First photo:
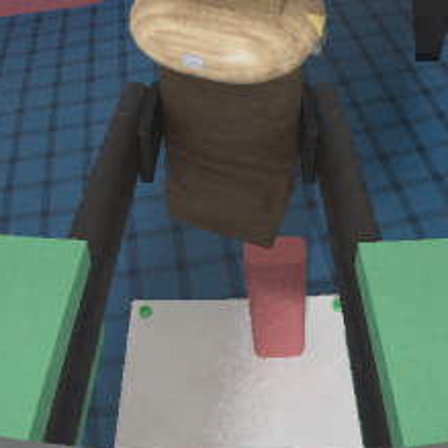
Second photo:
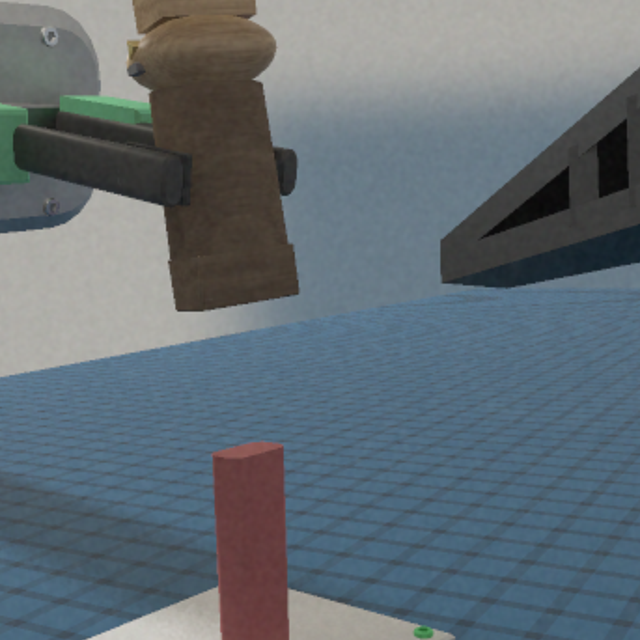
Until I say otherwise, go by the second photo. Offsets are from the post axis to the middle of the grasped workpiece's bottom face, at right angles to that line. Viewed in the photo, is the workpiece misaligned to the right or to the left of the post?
Left
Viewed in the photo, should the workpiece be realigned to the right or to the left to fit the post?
Right
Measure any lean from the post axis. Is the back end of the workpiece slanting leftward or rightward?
It slants leftward.
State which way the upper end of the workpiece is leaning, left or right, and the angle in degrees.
Left, 6.1 degrees
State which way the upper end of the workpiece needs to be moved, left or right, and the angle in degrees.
Right, 6.1 degrees
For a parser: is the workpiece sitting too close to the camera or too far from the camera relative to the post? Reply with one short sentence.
It is too far from the camera.
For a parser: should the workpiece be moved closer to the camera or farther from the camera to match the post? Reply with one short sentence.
It should be moved closer to the camera.
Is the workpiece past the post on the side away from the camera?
Yes
